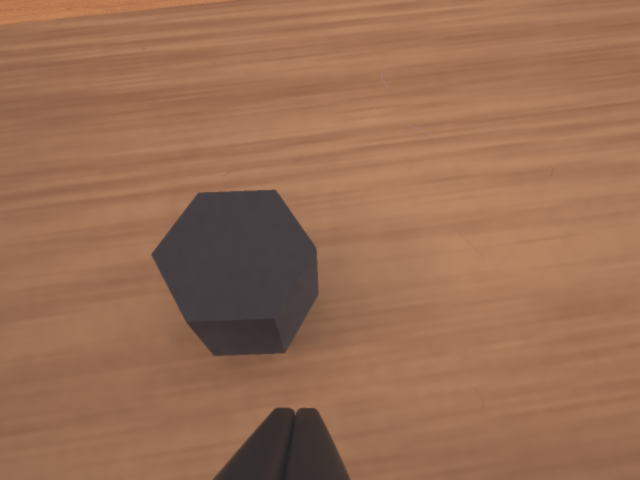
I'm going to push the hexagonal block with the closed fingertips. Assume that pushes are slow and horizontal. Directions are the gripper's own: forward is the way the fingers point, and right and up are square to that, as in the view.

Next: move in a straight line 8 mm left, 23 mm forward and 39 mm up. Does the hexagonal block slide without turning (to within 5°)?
No.
